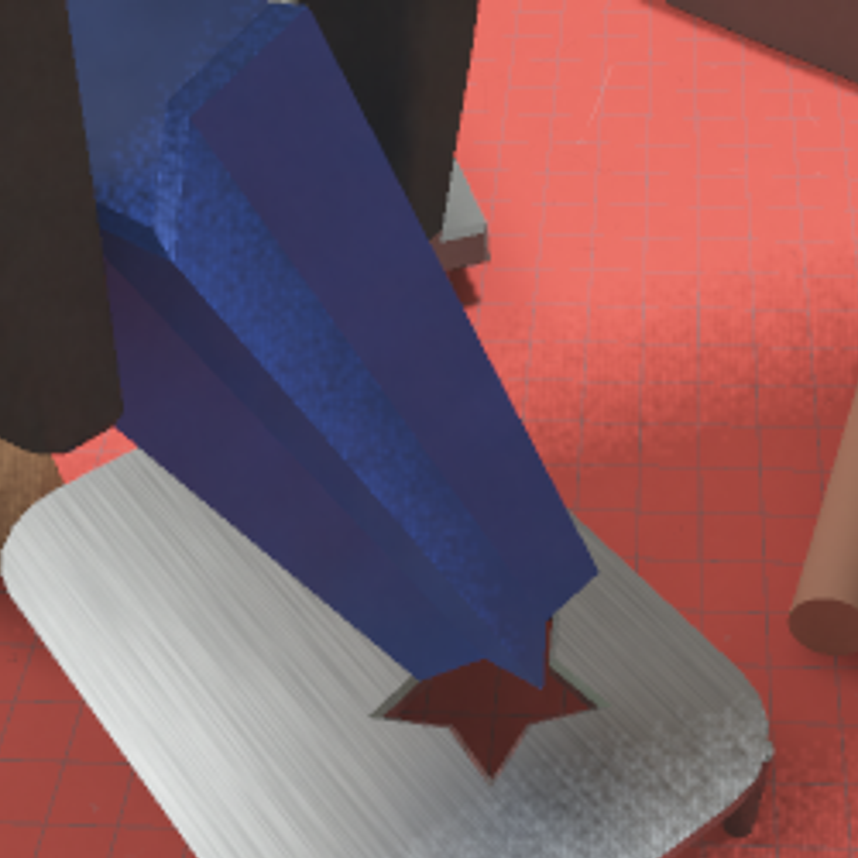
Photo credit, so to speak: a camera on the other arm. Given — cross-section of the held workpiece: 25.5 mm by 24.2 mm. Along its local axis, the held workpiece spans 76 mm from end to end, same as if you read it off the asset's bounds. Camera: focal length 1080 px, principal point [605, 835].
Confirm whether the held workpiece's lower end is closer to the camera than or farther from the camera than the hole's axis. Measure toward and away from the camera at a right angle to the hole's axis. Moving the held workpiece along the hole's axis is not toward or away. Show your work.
Bottom at [495, 602], hole at [489, 679]
Gap along the axis ≈ 20.5 mm
Pushed straight in, it lands at [508, 699]
Its miss has a component of 22.2 px closer to the camera
Scale that way ≈ 5.88 px/mm
Offset = 22.2 / 5.88 = 3.8 mm
Final answer: Closer

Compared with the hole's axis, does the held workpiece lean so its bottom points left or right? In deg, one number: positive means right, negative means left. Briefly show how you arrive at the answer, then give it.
Bottom at [495, 602]
50 mm back along its center line: [301, 359]
If it were straight, that would be at [440, 201]
The difference has a component of 158.6 px left
At about 12.7 px/mm, that's 158.6 / 12.7 = 12.5 mm
Its upper end leans asin(12.5 / 50) = 14° that way, so its bottom points right
Final answer: 14

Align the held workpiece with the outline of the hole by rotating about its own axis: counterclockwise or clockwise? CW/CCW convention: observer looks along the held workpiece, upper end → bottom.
Clockwise

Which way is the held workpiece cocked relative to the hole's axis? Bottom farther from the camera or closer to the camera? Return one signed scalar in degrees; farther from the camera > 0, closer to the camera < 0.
15

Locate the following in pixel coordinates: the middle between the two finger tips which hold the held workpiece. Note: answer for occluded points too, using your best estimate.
[231, 315]
